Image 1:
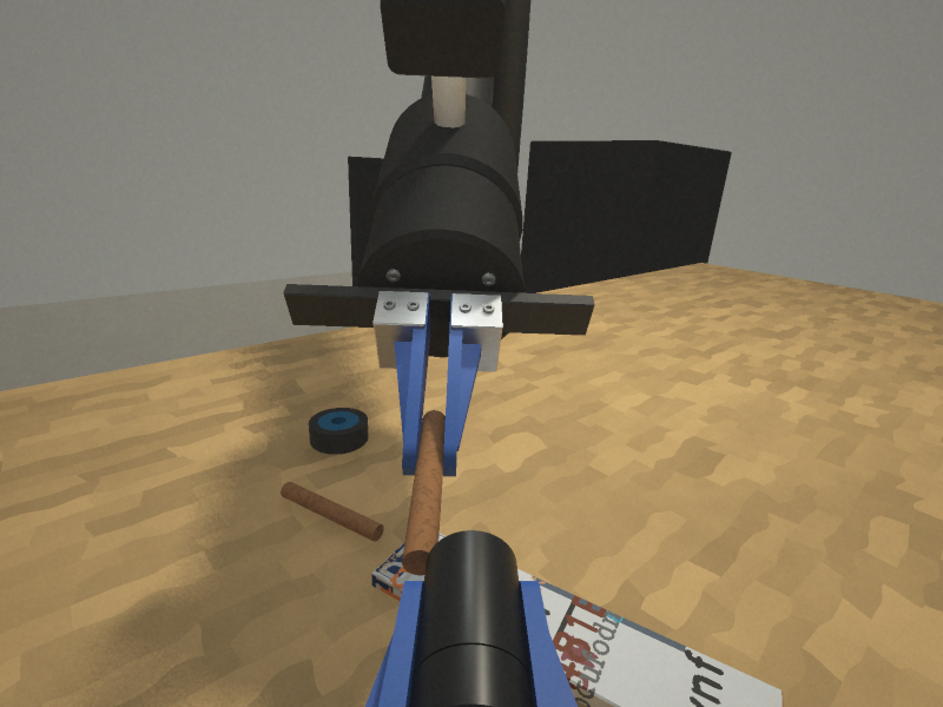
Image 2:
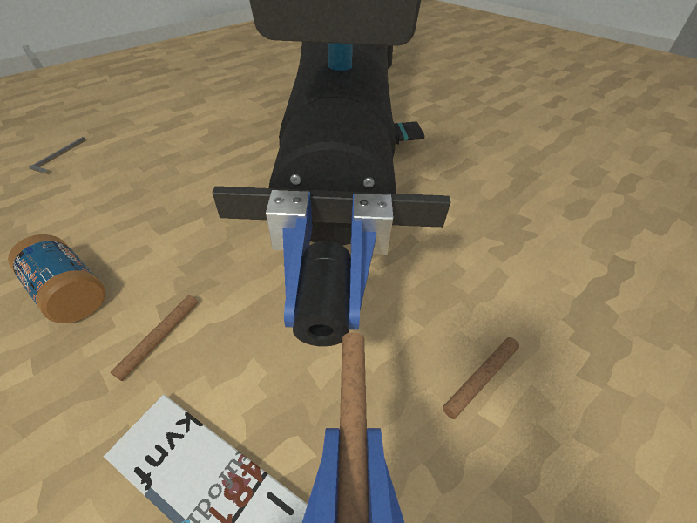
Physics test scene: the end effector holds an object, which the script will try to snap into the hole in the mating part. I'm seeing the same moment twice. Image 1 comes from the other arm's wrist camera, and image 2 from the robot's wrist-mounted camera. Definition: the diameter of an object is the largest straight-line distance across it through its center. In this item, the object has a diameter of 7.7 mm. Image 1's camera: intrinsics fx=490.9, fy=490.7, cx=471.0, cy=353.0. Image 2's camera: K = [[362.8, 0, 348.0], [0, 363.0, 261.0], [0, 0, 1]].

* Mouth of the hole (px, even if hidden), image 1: [471, 567]
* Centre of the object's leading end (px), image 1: [419, 563]
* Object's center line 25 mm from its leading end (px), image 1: [427, 486]
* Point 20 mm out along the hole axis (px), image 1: [471, 507]
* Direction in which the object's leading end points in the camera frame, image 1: [0.01, 0.43, -0.90]
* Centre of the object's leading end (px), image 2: [353, 339]
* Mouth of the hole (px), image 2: [320, 332]
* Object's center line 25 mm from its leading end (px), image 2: [353, 409]
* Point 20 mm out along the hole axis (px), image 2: [316, 388]
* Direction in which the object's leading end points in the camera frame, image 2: [0.01, -0.67, 0.74]
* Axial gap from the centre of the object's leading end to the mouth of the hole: 1.8 mm
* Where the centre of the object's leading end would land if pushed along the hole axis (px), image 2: [353, 334]
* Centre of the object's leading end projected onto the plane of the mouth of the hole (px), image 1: [418, 569]
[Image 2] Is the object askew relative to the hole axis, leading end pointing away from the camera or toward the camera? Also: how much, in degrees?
4.9° away
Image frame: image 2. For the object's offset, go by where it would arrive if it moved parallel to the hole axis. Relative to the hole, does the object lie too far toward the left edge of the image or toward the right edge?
It lies too far toward the right edge.
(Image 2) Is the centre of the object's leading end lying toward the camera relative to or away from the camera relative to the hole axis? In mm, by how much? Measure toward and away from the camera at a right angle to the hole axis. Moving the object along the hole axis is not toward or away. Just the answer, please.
0.4 mm away
